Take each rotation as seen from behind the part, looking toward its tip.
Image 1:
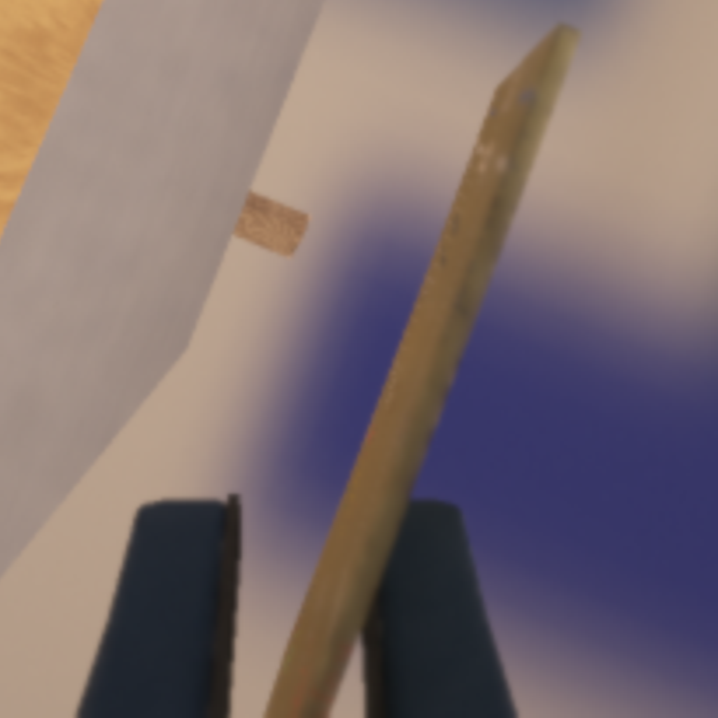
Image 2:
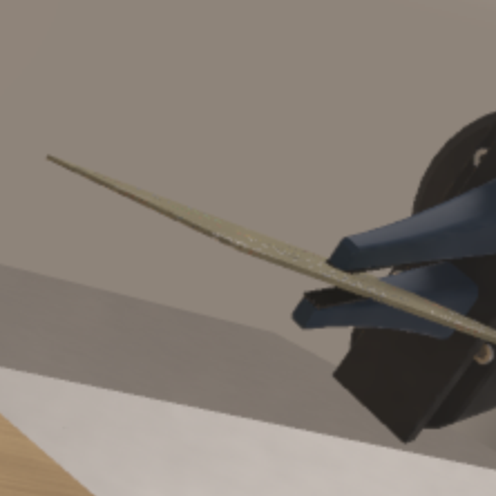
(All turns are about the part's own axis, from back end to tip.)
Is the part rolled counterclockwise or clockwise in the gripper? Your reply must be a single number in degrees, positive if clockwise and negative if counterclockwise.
21.7
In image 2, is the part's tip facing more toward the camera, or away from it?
toward
